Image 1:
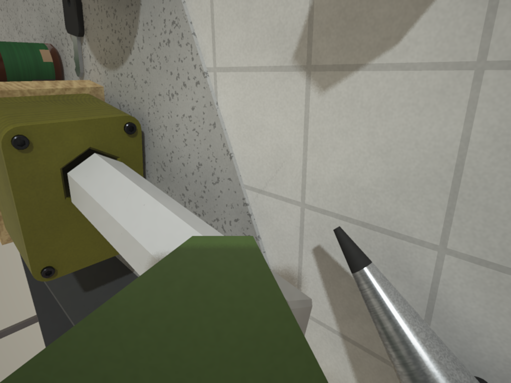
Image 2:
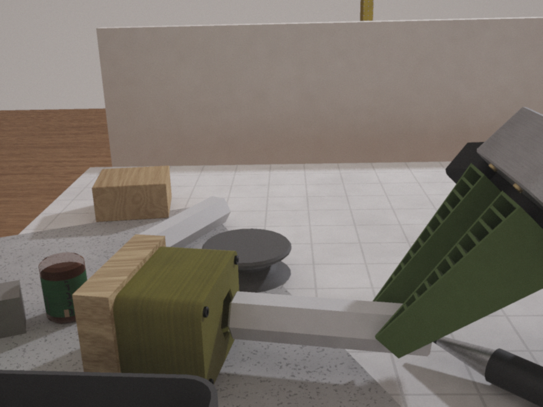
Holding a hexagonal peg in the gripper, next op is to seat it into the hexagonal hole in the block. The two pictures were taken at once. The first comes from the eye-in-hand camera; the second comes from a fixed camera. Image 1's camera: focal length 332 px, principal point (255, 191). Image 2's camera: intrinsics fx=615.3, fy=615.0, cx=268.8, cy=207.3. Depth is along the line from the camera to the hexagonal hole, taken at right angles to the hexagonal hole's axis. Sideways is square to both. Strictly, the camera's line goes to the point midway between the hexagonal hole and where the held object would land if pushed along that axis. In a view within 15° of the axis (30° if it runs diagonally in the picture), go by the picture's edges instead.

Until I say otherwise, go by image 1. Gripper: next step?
It's lined up and straight, so slide it straight in.
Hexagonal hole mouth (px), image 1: (93, 178)
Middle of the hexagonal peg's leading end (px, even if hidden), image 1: (96, 180)
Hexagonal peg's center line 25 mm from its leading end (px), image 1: (125, 205)
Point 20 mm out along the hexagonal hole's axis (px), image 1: (115, 196)
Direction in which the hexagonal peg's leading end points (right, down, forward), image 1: [-0.71, -0.39, 0.59]
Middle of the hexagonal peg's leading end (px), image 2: (233, 314)
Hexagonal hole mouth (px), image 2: (227, 314)
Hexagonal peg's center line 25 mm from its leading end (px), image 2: (278, 318)
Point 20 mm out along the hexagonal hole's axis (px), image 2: (264, 317)
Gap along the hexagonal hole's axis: 2.9 mm
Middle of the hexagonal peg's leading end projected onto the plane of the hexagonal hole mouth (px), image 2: (227, 314)
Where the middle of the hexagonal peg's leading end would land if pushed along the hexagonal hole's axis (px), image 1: (93, 178)
